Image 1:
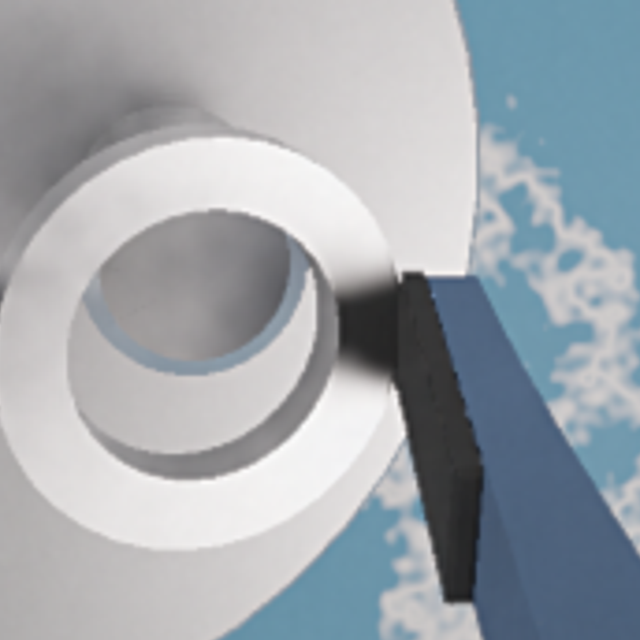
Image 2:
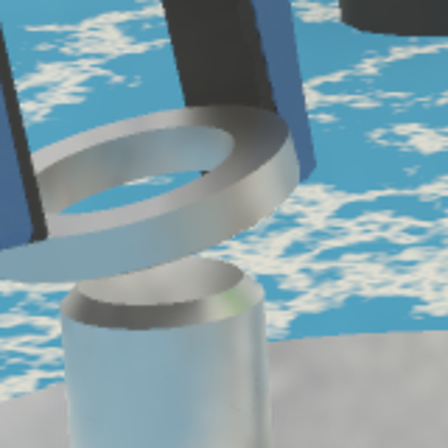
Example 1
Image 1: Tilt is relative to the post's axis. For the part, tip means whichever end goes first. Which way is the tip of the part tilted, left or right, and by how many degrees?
Left, 10 degrees

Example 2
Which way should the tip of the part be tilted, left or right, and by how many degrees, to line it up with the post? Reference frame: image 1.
Right, 10 degrees

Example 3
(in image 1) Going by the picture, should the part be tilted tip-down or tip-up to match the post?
tip-down

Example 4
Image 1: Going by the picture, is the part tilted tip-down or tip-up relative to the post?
tip-up

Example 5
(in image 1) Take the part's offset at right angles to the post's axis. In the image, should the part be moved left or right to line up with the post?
Right

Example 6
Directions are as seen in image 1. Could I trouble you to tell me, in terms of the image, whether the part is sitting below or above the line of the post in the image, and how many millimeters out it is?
Below, 3.5 mm
